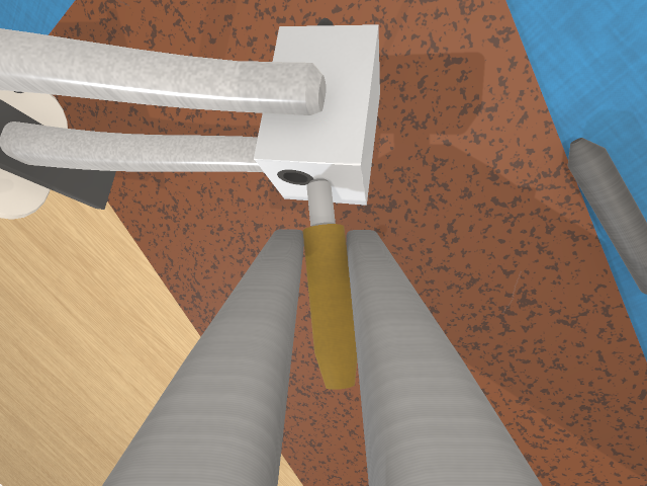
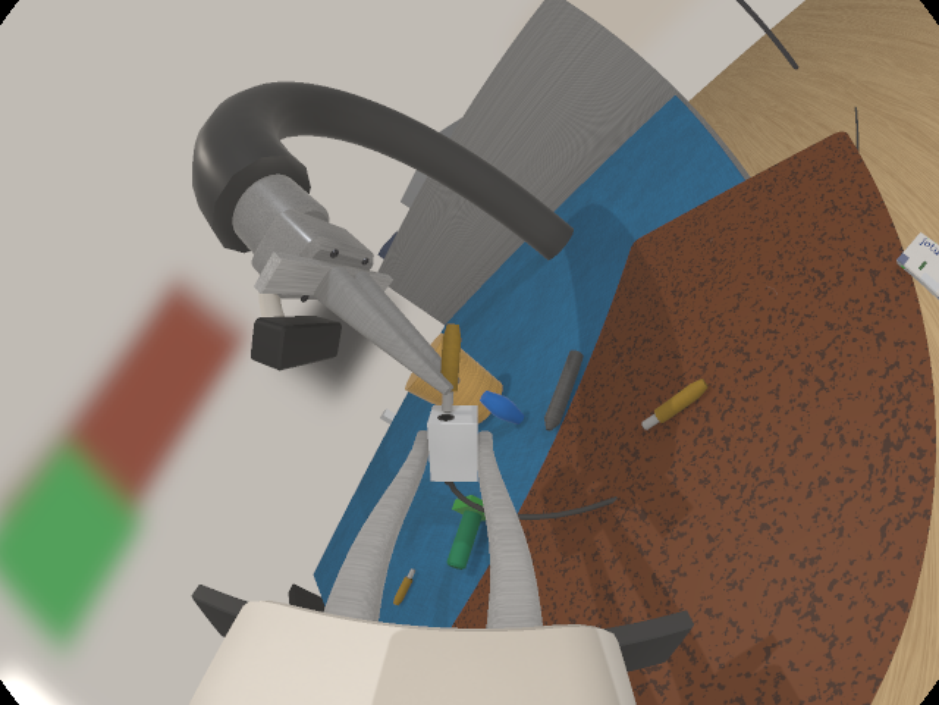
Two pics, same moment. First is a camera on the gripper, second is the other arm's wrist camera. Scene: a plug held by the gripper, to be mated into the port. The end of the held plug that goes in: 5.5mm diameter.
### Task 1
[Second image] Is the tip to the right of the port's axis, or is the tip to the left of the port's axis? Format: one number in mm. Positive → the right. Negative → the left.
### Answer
0.6
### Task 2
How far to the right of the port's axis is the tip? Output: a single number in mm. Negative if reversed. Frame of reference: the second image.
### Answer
0.6
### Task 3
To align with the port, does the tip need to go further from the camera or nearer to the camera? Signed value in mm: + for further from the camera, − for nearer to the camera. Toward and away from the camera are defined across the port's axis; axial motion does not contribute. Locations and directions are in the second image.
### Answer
-5.4
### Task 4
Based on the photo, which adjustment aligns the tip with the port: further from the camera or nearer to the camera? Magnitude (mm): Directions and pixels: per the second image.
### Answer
5.4 mm nearer
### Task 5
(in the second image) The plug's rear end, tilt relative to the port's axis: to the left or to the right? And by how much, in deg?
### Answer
5.6° right
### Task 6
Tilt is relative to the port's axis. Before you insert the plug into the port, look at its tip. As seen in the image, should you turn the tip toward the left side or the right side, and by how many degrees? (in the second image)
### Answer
The right side, 5.6 degrees
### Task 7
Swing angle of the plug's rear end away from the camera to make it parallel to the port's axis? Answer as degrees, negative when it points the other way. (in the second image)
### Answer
-13.0
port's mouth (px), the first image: (295, 177)
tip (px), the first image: (318, 181)
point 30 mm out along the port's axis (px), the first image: (273, 309)
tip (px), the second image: (446, 412)
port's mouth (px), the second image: (445, 417)
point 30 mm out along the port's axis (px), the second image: (444, 358)
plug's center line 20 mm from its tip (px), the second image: (449, 372)
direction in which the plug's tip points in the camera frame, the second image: [-0.07, 1.00, 0.01]
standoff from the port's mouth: 0.6 mm
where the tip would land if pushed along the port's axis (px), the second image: (446, 413)
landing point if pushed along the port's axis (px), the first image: (318, 179)
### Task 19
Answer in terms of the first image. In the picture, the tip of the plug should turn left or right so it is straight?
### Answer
right
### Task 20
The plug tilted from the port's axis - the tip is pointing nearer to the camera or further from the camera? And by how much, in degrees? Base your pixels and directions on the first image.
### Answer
0.6° nearer
